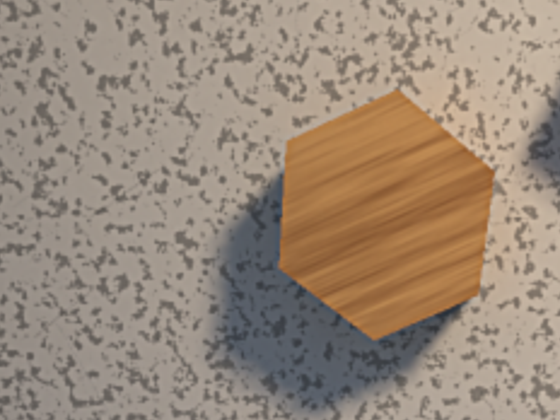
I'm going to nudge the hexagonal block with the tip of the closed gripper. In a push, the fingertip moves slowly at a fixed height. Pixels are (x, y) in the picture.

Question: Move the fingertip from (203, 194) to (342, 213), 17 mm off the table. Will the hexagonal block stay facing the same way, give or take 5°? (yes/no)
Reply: yes
